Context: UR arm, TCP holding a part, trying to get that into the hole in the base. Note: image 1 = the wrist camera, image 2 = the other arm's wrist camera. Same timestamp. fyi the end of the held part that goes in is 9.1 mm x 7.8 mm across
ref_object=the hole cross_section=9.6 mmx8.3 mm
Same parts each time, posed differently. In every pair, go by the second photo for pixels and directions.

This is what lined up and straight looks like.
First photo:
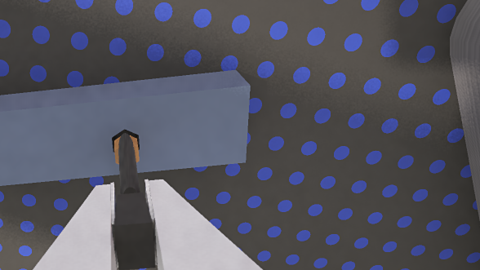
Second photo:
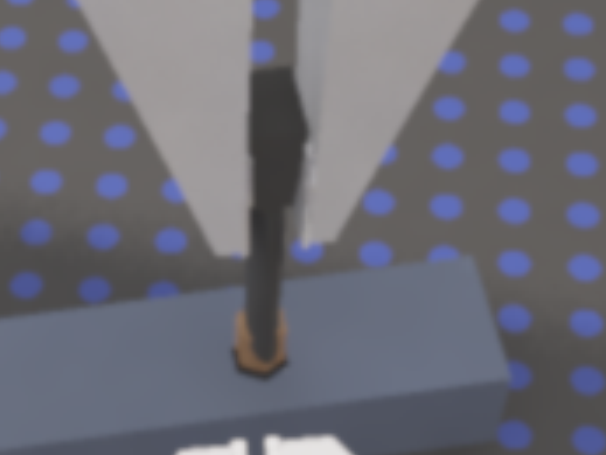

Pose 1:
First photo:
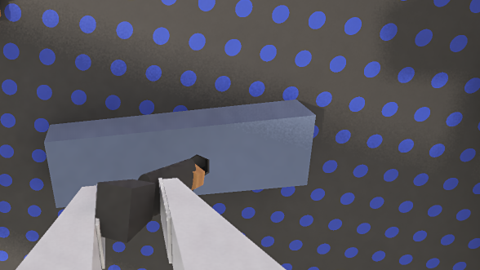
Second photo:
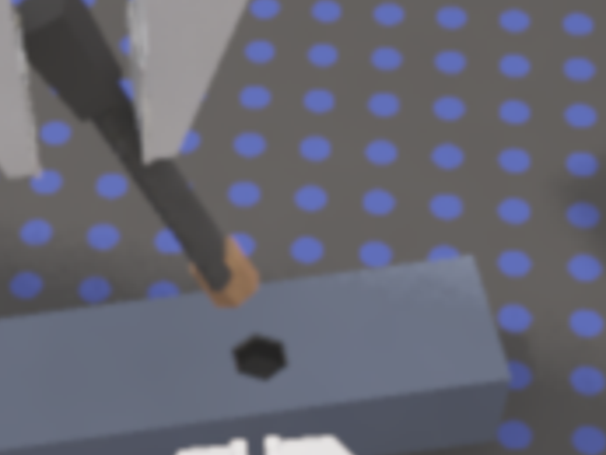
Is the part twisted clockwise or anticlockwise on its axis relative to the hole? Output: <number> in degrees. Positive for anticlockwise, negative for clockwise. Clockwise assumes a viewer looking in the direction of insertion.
-6.1

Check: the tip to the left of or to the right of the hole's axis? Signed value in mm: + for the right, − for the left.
-4.2

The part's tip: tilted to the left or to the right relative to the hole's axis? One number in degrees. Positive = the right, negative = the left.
30.1

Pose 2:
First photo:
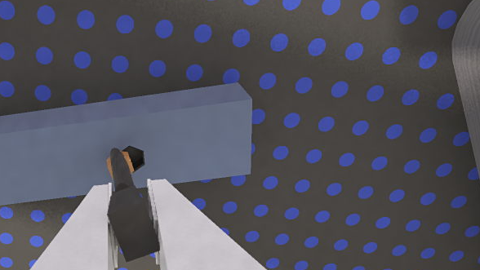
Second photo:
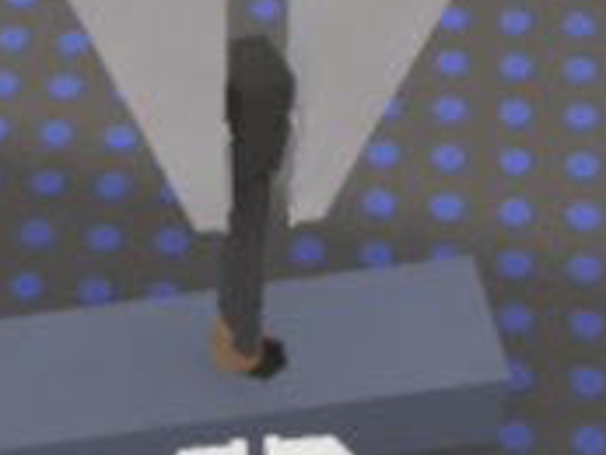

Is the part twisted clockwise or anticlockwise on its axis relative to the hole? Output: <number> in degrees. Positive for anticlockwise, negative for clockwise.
12.3

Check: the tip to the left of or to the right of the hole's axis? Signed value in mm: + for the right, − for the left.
-4.2

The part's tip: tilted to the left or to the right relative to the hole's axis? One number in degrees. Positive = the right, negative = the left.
-1.5

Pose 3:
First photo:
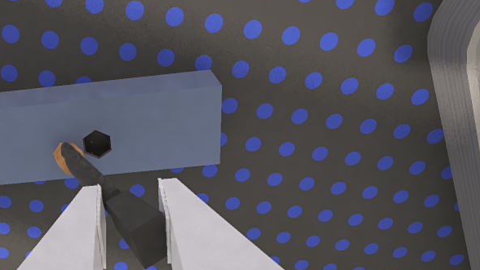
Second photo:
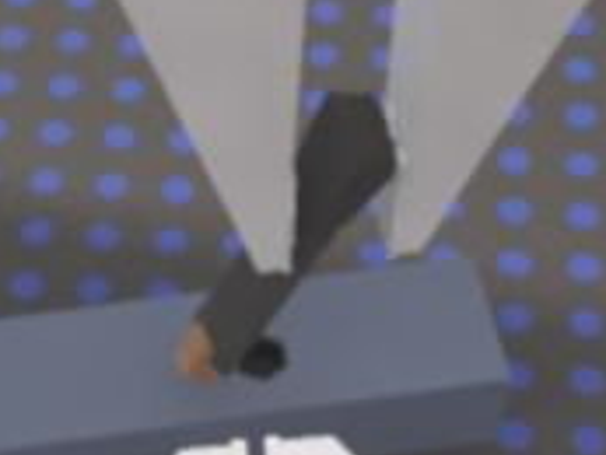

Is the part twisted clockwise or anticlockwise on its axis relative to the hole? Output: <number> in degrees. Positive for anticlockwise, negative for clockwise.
13.8

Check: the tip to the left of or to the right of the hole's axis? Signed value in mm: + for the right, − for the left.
-10.8

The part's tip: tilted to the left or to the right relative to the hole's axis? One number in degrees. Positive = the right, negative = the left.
-25.1

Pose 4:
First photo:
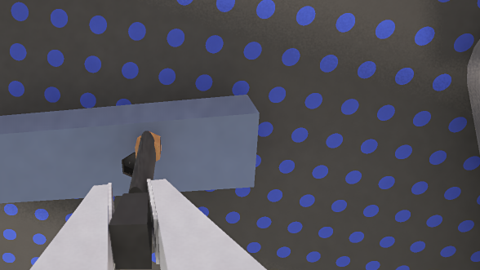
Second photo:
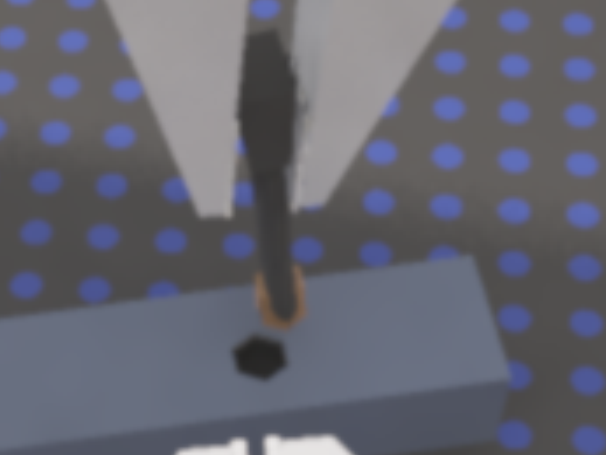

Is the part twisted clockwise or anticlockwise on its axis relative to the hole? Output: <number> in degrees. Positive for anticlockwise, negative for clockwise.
1.8

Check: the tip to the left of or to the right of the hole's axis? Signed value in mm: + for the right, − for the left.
3.5

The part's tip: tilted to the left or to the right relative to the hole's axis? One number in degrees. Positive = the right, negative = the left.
5.6

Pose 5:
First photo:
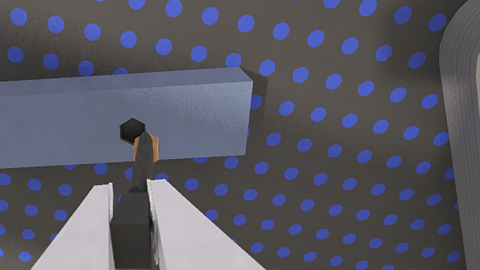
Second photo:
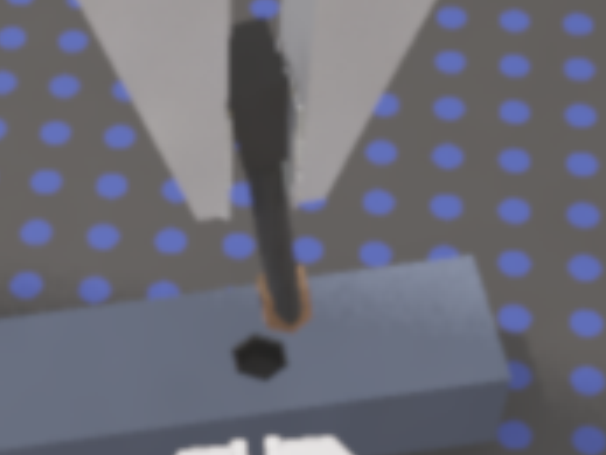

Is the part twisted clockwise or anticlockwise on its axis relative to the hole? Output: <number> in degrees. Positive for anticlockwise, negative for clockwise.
2.6

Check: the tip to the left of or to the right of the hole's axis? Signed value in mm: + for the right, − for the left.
4.3

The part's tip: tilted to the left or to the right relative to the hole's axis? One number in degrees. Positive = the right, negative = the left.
7.8
